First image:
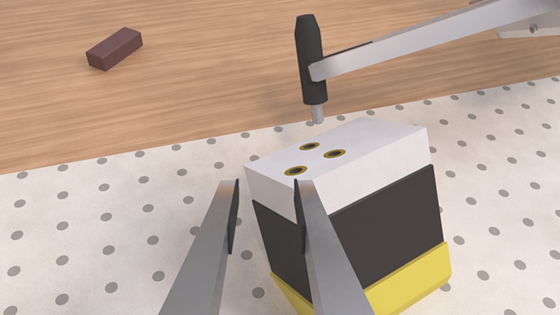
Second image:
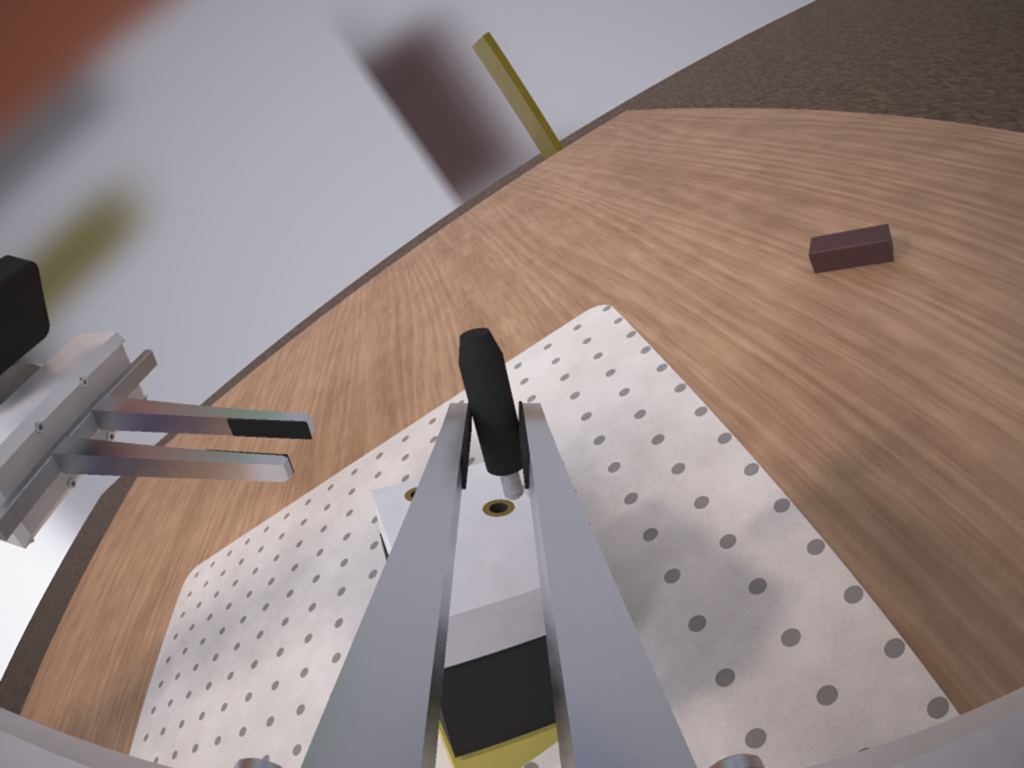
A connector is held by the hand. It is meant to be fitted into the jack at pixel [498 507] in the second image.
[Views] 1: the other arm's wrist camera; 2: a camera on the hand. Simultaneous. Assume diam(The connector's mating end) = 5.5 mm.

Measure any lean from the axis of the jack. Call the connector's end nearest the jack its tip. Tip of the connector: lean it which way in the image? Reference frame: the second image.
Left

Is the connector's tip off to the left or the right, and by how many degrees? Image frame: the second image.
The right, 7°

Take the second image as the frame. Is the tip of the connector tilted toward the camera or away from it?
away

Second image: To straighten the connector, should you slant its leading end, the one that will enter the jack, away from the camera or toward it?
toward

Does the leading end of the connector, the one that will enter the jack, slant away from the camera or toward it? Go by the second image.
away

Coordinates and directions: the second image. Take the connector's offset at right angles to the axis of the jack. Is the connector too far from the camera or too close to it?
Too close to the camera, by 7.7 mm.

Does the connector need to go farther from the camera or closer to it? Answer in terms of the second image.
Farther from the camera, by 7.7 mm.

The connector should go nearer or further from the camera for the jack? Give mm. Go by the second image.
Further, 7.7 mm.

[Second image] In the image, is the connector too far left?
No
